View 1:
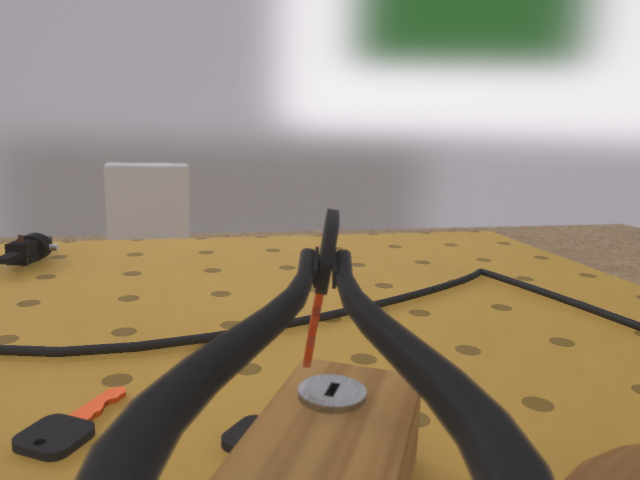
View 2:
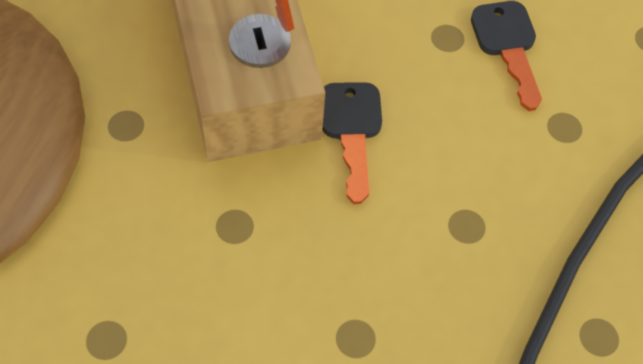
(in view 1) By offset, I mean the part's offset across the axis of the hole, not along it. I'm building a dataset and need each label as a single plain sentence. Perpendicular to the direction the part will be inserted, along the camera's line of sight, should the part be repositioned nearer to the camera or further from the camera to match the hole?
It should be repositioned nearer to the camera.
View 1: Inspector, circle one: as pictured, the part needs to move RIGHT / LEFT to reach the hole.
Right
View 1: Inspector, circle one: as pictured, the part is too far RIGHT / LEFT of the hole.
Left
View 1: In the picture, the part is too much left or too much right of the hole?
Too much left
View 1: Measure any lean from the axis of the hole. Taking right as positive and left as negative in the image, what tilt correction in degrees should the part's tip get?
8°
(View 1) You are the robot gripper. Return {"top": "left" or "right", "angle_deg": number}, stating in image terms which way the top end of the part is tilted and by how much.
{"top": "right", "angle_deg": 8}
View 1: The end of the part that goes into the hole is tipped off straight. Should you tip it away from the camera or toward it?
toward
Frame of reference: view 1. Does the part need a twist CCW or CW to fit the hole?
It needs a 15° twist CW.
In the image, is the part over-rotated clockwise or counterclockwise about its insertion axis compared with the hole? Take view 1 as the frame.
counterclockwise
